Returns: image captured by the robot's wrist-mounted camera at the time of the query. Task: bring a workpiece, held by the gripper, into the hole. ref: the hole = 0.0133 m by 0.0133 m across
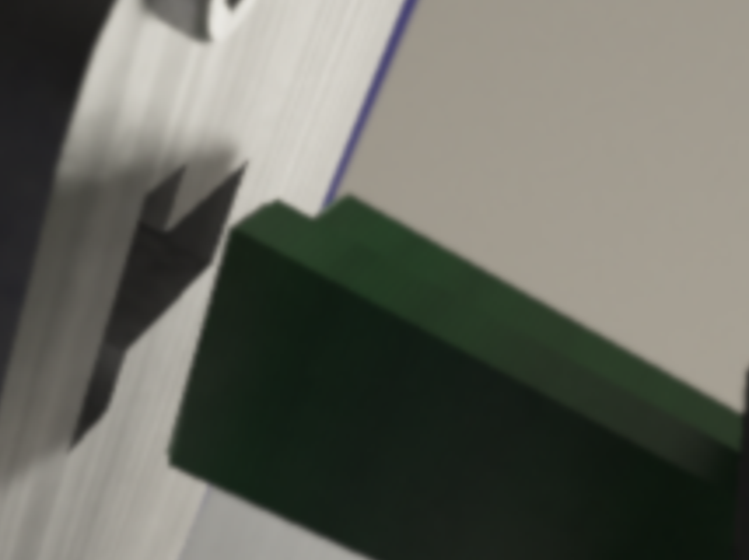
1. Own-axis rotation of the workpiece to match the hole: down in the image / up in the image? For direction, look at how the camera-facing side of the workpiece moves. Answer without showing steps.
up

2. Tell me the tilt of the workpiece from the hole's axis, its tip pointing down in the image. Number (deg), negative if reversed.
-1.6

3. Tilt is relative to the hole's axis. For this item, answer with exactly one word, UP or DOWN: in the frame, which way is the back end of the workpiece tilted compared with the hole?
DOWN

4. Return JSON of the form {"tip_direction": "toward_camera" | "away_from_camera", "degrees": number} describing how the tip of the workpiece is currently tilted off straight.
{"tip_direction": "away_from_camera", "degrees": 6.5}

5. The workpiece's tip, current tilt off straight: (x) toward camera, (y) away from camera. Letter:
y

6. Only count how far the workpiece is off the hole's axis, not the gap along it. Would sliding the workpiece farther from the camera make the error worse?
Yes

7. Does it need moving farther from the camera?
No.

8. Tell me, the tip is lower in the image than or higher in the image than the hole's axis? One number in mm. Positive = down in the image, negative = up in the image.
-1

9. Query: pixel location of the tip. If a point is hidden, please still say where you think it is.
(264, 289)

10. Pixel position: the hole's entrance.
(174, 267)

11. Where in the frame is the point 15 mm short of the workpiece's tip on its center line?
(558, 443)

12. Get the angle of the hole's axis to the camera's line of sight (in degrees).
78.8

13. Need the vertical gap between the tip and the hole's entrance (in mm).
3

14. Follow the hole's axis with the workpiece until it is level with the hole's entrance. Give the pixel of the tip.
(188, 251)
